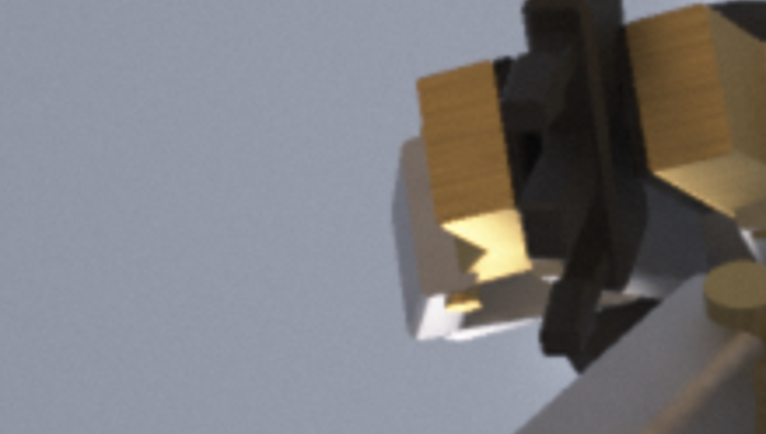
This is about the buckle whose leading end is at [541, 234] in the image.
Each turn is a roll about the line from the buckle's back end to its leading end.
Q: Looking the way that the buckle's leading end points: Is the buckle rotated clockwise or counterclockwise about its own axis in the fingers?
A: Counterclockwise
